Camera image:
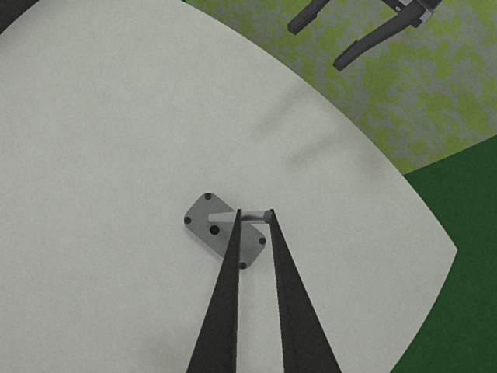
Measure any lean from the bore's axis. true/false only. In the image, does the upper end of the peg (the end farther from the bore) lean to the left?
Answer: false
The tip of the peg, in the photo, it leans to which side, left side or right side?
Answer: left
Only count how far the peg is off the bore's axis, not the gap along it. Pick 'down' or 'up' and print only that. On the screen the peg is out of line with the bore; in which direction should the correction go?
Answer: down
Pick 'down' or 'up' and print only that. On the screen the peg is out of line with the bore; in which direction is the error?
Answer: up
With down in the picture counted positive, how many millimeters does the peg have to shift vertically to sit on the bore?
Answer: 10 mm
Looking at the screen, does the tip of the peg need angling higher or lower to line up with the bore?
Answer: Lower
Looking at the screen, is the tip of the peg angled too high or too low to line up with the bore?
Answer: Too high
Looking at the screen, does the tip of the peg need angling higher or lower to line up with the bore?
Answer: Lower
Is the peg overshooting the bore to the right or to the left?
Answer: left
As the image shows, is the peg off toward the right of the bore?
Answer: No
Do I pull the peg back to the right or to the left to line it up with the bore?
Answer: right
